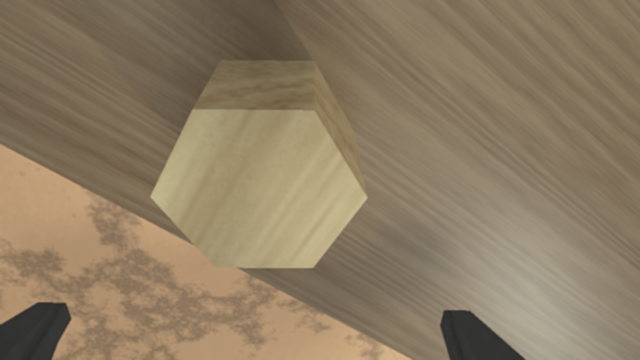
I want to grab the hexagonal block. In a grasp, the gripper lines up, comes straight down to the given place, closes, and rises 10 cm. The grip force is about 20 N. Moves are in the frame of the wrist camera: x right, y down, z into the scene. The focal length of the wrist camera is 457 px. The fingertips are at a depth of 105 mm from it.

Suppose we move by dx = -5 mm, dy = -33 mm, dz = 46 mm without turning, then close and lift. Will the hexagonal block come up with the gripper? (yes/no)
yes
